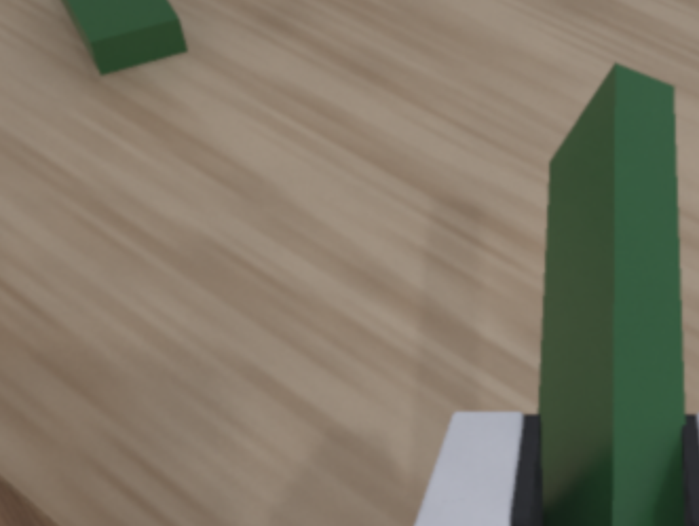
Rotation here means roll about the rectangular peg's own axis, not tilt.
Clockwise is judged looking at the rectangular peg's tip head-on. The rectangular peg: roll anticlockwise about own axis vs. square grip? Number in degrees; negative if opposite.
+27
